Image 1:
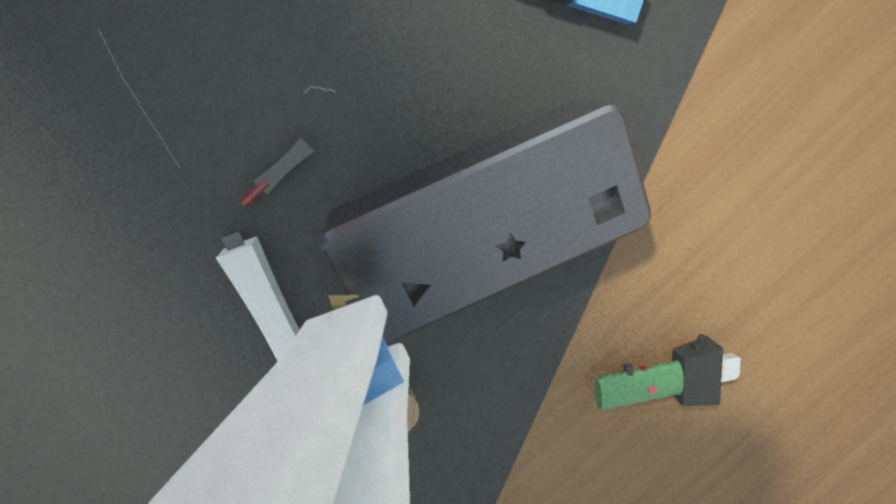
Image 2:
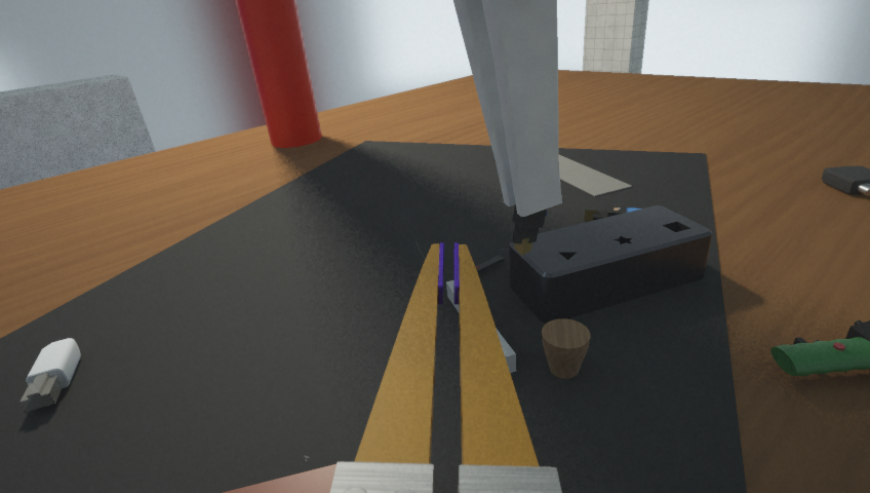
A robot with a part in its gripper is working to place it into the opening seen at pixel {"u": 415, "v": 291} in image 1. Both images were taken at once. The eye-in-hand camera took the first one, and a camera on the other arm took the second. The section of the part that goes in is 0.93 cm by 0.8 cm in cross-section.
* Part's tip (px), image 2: (522,251)
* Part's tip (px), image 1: (342,302)
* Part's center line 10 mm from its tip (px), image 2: (525,234)
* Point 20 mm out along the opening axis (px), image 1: (421,317)
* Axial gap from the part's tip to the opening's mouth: 4 mm
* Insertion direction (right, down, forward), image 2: [0.09, 0.88, 0.47]

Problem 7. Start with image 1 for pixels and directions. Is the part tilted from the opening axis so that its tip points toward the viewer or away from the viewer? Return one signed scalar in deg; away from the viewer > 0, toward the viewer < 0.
1
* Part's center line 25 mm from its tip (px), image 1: (354,335)
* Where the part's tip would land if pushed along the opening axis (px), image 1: (343,298)
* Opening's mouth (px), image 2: (567,254)
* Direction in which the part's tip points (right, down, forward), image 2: [-0.08, 0.89, 0.45]
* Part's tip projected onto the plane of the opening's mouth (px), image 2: (522,257)
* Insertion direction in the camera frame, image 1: [-0.15, -0.32, 0.94]
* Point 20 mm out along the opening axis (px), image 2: (569,220)

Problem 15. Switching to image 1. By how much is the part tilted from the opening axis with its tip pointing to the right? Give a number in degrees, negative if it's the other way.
-10

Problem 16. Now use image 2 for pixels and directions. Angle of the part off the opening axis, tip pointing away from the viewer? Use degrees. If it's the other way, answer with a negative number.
-3
